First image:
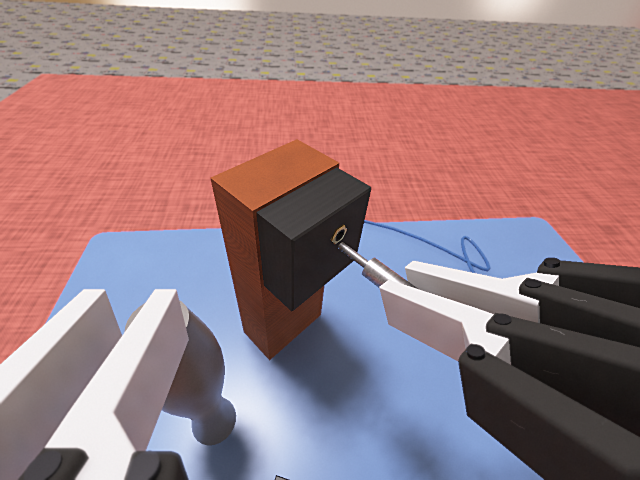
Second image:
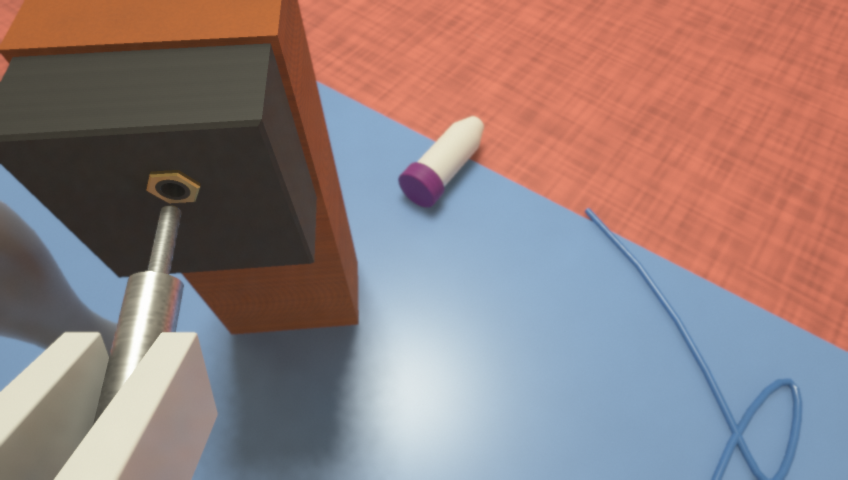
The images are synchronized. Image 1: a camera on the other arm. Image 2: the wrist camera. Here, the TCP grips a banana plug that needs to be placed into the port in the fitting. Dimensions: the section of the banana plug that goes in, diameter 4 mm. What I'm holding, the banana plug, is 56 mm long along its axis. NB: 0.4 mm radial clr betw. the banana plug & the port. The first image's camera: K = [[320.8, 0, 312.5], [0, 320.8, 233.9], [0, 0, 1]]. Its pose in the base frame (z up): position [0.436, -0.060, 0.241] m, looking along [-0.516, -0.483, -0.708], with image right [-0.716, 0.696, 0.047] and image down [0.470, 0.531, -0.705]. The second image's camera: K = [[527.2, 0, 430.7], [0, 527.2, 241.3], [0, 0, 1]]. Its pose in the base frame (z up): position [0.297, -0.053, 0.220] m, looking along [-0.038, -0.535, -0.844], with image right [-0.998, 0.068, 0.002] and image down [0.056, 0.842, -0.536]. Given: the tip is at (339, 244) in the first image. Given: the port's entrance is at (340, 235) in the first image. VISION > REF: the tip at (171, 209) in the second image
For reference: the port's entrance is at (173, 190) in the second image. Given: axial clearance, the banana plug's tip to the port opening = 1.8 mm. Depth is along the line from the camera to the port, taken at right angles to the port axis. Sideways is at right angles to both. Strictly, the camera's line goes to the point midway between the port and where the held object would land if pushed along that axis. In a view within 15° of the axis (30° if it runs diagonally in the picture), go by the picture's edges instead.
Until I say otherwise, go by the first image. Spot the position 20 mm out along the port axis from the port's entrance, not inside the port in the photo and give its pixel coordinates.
(373, 258)
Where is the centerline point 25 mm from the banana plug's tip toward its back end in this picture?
(380, 275)
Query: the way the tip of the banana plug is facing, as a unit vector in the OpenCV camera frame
[-0.71, -0.54, 0.46]
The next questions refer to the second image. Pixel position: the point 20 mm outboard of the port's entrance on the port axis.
(154, 272)
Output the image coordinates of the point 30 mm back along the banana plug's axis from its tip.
(144, 341)
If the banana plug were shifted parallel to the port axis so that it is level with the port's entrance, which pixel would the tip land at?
(173, 202)
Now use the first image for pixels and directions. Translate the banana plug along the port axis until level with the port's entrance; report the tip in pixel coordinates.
(336, 242)
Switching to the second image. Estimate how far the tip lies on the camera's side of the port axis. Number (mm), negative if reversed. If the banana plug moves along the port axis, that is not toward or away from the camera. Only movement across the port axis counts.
-4.4
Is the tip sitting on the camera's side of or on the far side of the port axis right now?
Far side
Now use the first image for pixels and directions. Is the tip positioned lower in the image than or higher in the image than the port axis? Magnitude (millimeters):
Lower, 3.9 mm
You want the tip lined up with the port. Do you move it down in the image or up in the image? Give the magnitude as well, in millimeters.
Up, 3.9 mm
